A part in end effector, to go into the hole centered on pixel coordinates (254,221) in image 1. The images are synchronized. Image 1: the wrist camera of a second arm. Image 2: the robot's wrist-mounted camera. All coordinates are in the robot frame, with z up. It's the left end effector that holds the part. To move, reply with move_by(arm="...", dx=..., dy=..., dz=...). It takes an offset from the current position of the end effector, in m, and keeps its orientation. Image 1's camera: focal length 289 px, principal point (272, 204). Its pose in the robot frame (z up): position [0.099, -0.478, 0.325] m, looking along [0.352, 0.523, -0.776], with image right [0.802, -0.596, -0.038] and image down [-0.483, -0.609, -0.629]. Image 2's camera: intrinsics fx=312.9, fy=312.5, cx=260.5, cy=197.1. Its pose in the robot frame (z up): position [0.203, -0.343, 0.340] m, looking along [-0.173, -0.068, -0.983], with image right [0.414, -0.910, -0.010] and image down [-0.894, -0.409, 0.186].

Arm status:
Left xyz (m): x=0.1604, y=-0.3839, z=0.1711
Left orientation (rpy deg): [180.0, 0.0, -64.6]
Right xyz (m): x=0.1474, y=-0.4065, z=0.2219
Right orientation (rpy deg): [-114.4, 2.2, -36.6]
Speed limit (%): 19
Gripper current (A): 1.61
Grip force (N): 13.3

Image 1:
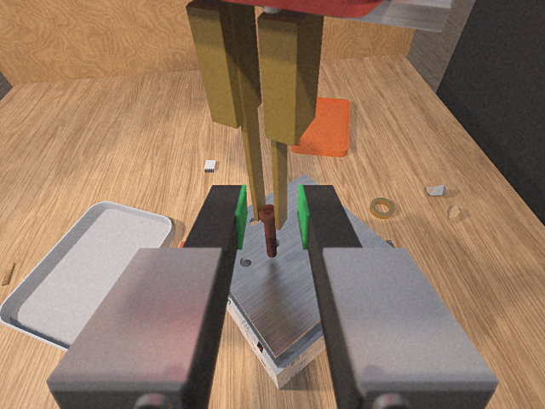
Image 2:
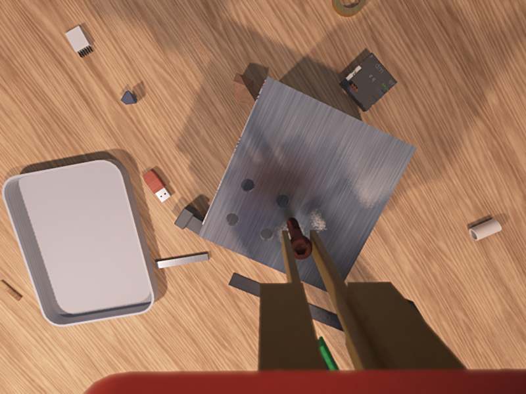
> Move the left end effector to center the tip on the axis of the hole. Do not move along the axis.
move_by(arm="left", dx=0.0098, dy=0.0387, dz=0.0000)
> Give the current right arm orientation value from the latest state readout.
[-114.4, 2.2, -36.6]
